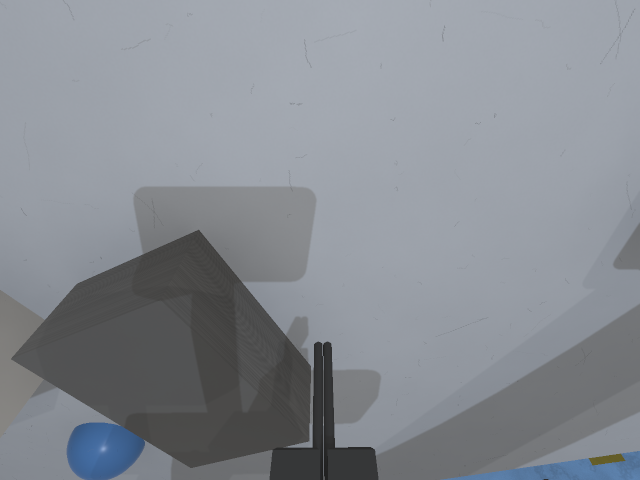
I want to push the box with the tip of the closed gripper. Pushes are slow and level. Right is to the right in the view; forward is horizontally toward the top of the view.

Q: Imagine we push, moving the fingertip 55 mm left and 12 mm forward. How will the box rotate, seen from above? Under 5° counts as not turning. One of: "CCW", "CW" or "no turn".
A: CCW

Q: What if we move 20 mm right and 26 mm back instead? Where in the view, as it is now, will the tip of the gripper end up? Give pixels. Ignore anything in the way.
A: (366, 389)

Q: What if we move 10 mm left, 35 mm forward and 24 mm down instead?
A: (297, 246)

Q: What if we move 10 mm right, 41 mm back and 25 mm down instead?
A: (341, 360)

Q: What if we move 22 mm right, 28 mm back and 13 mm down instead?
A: (368, 366)

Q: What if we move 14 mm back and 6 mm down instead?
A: (322, 360)

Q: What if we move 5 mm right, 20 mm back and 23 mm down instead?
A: (332, 337)

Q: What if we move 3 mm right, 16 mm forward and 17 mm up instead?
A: (331, 365)
